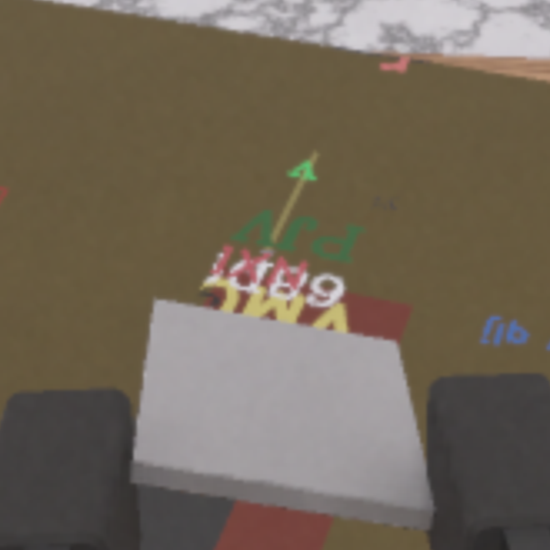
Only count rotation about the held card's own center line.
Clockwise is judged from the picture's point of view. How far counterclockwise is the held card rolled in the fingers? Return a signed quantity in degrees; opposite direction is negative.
-13.2
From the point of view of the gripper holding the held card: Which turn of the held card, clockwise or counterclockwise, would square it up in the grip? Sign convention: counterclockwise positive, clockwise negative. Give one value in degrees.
13.2
